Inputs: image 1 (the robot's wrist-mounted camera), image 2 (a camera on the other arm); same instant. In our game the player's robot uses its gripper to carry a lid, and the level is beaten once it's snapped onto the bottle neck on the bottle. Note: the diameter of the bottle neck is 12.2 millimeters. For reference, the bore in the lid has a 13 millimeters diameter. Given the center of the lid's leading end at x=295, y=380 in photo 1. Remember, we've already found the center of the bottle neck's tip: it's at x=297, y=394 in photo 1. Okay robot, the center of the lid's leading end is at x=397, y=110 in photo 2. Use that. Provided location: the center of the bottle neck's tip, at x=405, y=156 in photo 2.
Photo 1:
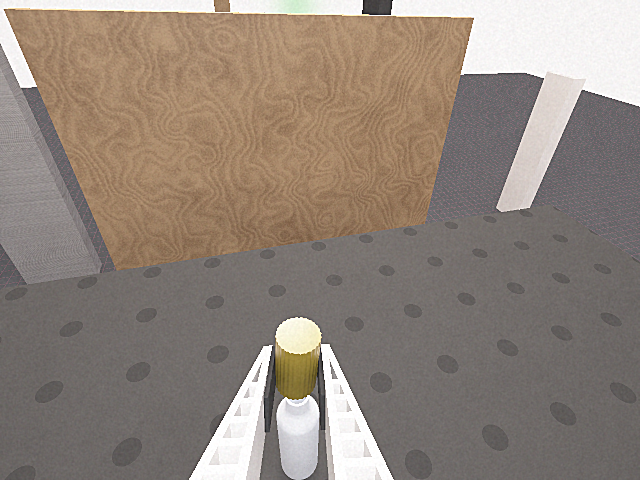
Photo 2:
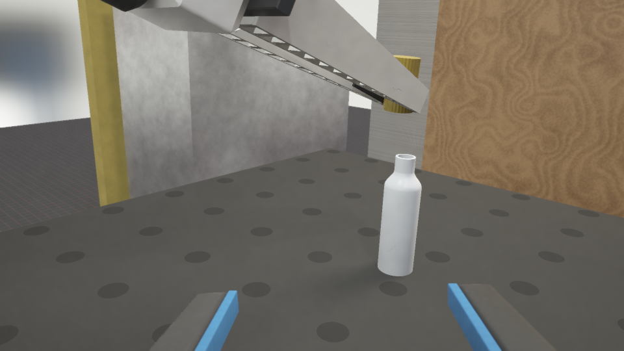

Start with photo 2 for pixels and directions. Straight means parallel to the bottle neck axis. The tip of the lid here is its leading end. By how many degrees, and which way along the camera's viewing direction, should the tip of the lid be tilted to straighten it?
1.6° toward the camera

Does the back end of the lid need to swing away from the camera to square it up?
Yes

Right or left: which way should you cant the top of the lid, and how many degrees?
Left, 2.8 degrees

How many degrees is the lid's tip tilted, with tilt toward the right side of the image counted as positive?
-2.8°

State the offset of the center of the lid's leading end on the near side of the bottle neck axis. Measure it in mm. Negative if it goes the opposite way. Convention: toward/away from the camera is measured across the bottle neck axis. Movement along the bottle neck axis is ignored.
7.6

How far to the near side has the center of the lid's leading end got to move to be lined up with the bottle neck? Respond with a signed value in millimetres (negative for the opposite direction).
-7.6
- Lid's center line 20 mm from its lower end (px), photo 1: x=297, y=351
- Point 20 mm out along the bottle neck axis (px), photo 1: x=296, y=371
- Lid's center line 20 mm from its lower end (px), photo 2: x=402, y=75
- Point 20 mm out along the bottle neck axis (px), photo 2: x=408, y=124
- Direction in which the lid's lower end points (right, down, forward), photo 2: [-0.08, 0.94, 0.33]
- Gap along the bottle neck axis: 29.1 mm
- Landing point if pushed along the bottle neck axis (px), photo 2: x=393, y=158
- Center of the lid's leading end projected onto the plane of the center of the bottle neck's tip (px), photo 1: x=297, y=415

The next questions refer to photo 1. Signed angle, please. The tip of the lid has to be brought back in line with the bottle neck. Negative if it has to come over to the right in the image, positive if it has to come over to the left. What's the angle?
-3.2°

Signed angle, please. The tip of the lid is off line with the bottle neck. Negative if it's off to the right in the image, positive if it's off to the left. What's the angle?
3.2°

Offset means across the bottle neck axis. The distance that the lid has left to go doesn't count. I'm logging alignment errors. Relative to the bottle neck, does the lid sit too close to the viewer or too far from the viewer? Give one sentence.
It sits too close to the viewer.

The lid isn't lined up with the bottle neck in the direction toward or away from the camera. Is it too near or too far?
Too near
